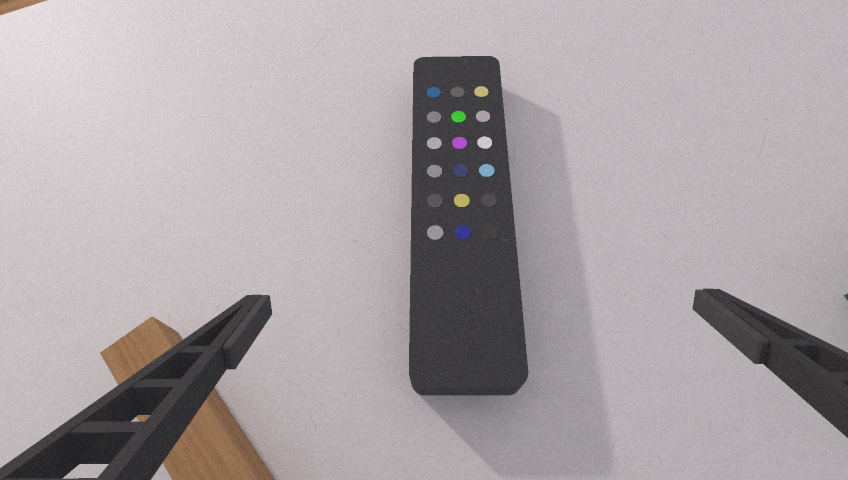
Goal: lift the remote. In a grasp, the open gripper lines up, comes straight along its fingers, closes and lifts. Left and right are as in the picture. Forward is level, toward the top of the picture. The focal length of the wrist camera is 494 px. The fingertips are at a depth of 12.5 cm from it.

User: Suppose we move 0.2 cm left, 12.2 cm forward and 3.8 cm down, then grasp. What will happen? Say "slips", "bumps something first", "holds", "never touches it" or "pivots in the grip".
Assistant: never touches it
